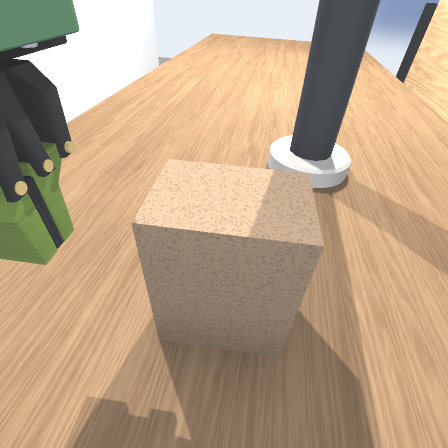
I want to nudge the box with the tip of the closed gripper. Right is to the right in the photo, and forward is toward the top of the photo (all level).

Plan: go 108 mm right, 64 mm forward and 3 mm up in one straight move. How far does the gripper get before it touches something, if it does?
About 42 mm
